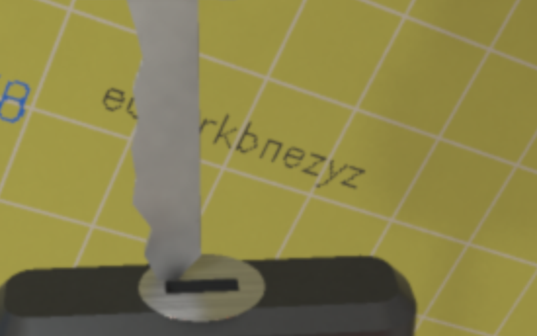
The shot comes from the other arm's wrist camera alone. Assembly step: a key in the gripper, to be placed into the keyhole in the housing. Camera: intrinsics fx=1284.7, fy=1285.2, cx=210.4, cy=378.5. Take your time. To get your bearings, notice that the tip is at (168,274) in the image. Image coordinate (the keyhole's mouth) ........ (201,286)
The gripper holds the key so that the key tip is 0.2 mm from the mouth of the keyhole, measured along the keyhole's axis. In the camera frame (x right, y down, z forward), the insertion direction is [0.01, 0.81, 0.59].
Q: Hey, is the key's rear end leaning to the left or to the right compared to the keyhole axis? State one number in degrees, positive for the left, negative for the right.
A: 0

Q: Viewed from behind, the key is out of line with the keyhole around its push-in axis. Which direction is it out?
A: Clockwise

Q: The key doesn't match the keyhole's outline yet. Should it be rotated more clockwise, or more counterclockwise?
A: It should be rotated more counterclockwise.

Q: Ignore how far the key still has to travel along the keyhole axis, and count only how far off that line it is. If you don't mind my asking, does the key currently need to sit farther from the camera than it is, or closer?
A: closer

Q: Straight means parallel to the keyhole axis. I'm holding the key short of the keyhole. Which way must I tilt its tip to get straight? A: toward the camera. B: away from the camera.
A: A

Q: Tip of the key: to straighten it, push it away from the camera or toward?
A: Toward

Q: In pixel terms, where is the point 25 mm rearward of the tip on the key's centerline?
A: (160,46)

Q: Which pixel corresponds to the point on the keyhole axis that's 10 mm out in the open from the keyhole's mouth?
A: (200,198)

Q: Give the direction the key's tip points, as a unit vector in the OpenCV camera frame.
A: [0.00, 0.77, 0.64]

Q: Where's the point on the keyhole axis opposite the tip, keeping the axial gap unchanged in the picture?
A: (201,284)

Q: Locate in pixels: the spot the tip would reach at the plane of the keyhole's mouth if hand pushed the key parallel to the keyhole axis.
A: (168,276)

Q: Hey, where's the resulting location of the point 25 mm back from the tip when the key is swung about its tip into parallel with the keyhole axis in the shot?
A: (160,40)
